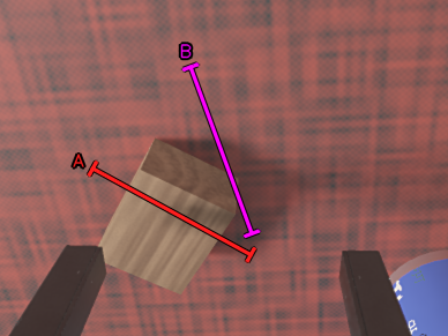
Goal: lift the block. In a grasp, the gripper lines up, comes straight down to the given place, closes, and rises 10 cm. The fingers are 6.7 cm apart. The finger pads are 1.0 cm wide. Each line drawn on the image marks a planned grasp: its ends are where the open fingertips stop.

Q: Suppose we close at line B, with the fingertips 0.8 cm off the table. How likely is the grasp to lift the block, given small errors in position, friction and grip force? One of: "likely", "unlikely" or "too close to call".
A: unlikely
